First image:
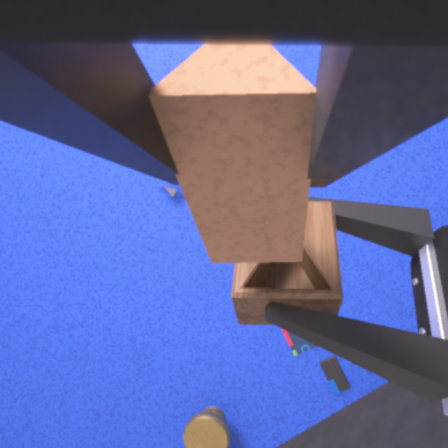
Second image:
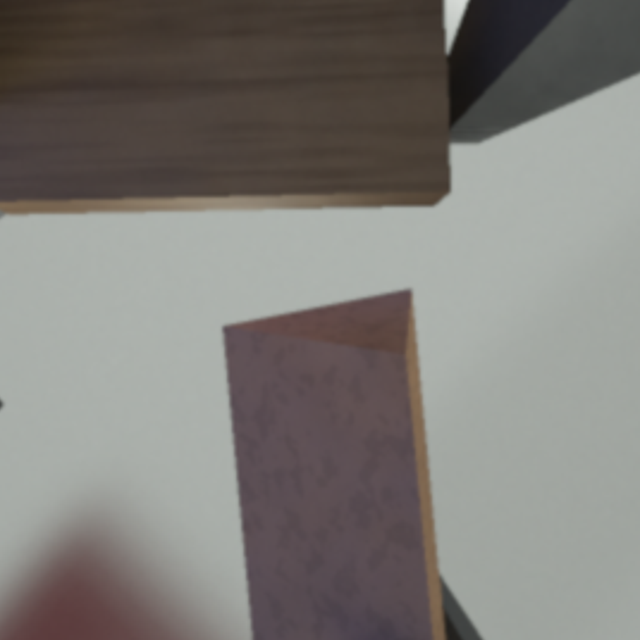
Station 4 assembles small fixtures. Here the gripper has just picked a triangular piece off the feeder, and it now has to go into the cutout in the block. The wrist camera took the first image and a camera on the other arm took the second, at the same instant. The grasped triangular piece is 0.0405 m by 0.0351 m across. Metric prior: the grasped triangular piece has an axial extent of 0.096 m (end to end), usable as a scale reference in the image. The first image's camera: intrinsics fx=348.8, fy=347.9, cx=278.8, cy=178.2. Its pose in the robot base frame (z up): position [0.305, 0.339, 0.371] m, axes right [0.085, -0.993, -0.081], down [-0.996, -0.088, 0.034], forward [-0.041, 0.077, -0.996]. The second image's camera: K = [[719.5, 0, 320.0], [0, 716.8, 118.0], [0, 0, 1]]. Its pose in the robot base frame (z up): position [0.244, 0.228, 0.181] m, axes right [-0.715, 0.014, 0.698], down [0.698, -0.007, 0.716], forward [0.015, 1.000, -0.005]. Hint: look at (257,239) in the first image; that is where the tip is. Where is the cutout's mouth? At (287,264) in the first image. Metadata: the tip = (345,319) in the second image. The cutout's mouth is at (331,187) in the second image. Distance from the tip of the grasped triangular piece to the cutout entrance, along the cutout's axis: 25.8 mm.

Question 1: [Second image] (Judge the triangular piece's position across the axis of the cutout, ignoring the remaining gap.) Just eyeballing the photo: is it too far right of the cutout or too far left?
It's too far right.
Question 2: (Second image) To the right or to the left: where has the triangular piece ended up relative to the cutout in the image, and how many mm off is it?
To the right, 2 mm
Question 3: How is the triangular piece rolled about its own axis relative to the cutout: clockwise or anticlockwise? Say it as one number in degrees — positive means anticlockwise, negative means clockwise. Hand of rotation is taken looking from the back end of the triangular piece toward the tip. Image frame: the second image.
+2
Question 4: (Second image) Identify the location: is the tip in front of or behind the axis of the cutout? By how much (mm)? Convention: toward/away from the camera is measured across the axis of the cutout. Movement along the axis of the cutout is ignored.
behind, 14 mm
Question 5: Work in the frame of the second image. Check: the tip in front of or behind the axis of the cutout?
behind
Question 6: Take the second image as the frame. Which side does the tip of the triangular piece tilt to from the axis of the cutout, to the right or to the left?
left
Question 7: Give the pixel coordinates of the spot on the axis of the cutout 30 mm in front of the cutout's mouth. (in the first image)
(288,234)
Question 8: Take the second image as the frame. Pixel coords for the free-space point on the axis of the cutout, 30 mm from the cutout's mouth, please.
(337,371)
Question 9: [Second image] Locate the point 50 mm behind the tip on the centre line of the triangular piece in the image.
(371,590)
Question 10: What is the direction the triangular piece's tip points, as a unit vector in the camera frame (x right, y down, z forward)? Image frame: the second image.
[-0.09, -1.00, 0.00]
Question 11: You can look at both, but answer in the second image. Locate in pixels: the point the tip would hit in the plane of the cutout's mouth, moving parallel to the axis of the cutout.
(340,178)
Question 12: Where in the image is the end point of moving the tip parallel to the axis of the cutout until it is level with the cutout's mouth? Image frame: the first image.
(259,264)
